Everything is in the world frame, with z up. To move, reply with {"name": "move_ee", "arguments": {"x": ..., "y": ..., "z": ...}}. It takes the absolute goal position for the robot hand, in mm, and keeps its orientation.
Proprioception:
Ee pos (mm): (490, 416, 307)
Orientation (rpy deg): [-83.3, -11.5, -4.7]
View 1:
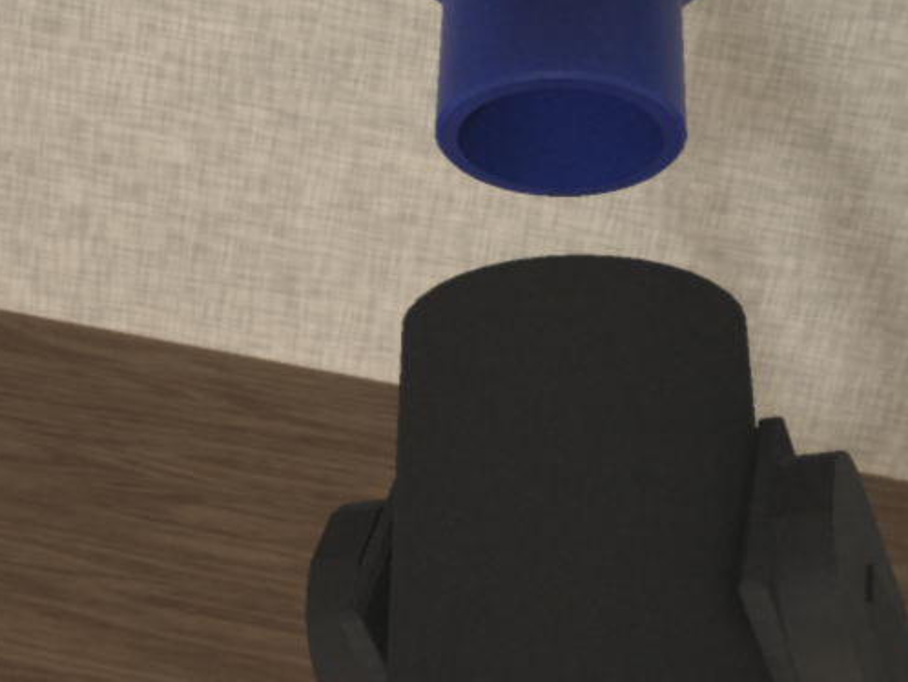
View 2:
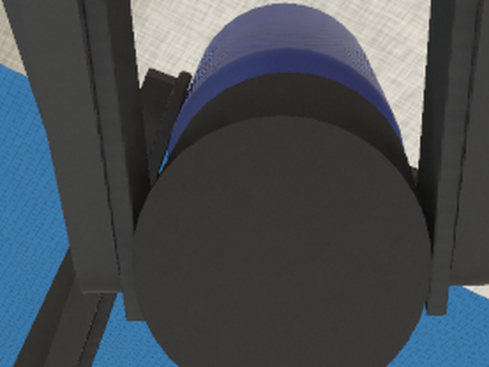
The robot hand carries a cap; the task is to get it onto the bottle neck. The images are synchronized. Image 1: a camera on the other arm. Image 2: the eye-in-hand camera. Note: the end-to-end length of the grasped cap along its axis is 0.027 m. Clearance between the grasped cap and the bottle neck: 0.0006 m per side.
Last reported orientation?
[-83.3, -11.5, -4.7]

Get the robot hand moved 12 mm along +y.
{"name": "move_ee", "arguments": {"x": 490, "y": 428, "z": 307}}
